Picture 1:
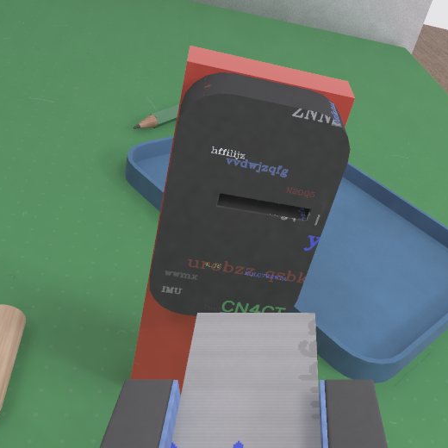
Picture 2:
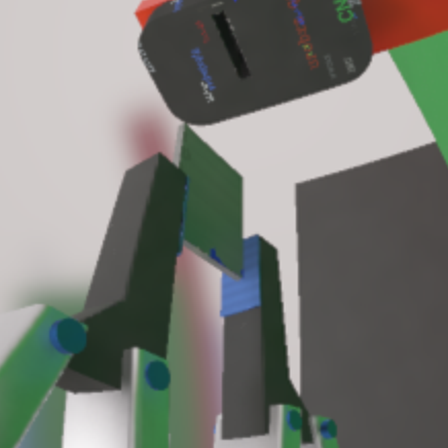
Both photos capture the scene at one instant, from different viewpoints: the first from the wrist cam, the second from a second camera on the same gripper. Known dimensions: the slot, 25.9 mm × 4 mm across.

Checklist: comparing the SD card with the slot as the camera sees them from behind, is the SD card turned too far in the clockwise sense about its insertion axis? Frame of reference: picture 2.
No
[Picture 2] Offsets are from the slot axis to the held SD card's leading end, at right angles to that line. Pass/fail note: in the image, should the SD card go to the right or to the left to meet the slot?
To the right
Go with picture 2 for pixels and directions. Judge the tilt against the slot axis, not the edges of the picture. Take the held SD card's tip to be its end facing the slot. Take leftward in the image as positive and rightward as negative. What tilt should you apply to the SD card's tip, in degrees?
-3°
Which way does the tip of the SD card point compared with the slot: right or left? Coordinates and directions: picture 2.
Left
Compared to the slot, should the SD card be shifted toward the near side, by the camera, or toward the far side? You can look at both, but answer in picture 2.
Toward the near side, 6.7 mm.
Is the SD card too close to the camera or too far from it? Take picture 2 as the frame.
Too far
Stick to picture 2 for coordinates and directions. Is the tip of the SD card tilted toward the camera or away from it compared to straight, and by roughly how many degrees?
Toward the camera, 4°
